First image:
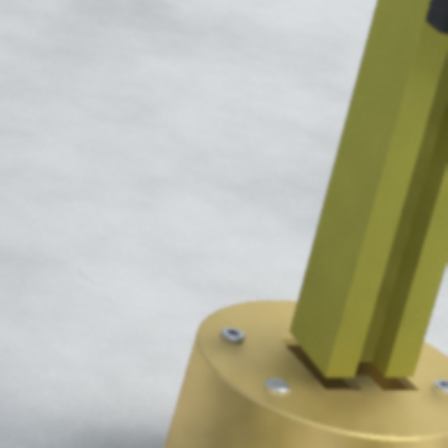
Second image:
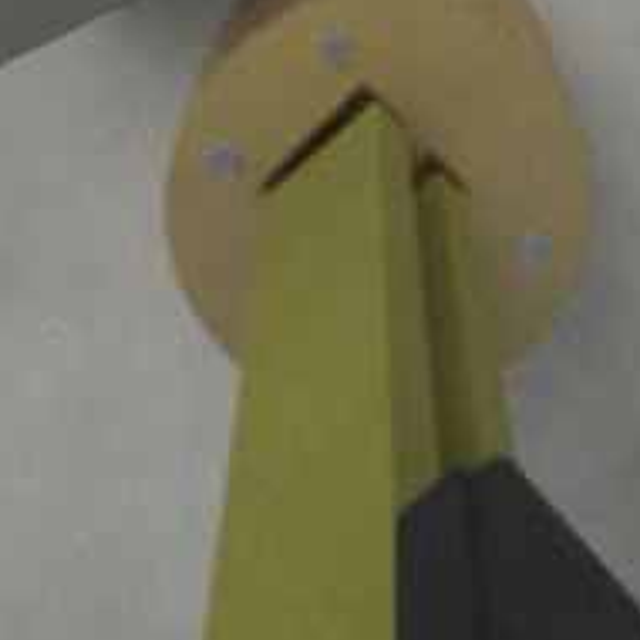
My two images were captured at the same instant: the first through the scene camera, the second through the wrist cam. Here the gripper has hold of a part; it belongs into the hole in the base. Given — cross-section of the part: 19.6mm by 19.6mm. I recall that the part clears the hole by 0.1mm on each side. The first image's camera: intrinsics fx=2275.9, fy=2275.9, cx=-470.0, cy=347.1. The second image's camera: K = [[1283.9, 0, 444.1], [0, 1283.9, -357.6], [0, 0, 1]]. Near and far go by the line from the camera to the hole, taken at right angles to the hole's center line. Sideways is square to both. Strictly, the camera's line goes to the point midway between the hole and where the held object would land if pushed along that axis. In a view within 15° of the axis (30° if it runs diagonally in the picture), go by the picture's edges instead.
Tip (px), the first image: (350, 354)
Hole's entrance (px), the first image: (348, 364)
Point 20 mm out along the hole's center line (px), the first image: (375, 282)
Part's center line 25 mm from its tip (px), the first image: (379, 251)
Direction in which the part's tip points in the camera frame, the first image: [-0.06, 0.87, 0.50]
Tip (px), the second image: (368, 200)
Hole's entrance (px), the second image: (362, 190)
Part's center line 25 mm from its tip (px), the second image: (371, 302)
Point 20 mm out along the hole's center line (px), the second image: (358, 261)
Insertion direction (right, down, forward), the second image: [-0.04, -0.01, 1.00]
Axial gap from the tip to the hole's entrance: 0.28 cm
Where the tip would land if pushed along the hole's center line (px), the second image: (368, 191)
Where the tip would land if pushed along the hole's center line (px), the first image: (346, 365)
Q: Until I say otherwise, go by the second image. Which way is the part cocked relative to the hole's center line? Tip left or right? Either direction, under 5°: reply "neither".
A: neither
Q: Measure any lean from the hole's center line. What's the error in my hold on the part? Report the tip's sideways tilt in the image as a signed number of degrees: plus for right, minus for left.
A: -2°
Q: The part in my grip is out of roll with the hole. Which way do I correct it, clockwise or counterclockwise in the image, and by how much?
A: Counterclockwise, by 3°.
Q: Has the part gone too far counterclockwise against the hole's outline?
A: No
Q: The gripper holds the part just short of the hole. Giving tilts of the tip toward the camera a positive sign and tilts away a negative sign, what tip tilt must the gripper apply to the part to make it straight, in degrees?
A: -2°
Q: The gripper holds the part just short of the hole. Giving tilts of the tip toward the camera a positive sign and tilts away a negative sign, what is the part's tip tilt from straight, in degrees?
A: +2°
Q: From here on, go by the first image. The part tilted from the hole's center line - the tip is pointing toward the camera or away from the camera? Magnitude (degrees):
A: Away, 2°
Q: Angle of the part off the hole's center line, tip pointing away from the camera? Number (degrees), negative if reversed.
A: +2
